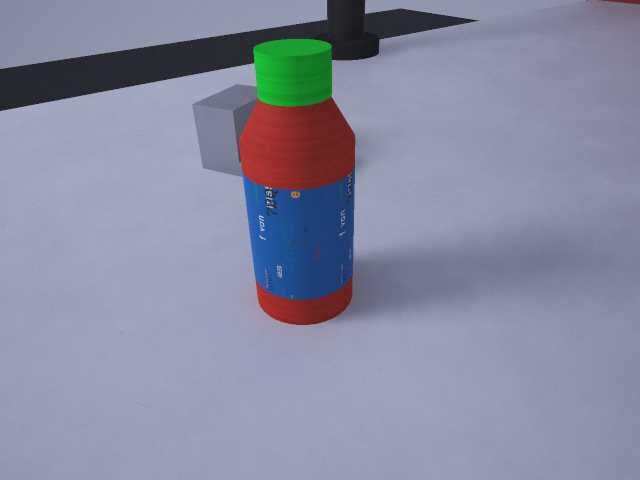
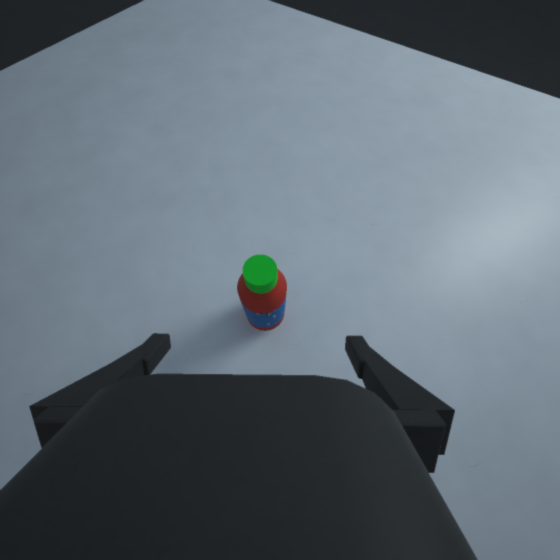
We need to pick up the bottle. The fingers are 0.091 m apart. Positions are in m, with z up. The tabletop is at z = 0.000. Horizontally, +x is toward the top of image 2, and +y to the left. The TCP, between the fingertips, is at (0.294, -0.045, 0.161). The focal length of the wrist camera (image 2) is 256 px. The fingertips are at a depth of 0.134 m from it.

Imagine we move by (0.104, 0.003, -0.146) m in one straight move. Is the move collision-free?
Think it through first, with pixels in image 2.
Path of the gripper's tip: (258, 341) to (266, 278)
Height above the table: 0.161 m to 0.016 m
After 0.131 m, the body of the gripper hits the bottle at (260, 285).
Answer: No.

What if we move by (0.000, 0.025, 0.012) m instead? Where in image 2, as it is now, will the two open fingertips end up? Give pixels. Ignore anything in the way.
(108, 336) and (298, 338)

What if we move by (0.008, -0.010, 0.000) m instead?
(192, 326) and (362, 328)

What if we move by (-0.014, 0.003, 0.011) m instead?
(151, 365) and (348, 368)

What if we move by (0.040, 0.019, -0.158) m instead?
(211, 332) and (291, 333)

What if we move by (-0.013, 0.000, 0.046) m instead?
(113, 352) and (381, 355)

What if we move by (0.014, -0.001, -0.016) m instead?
(186, 322) and (338, 324)

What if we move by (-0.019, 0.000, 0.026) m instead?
(137, 376) and (365, 379)
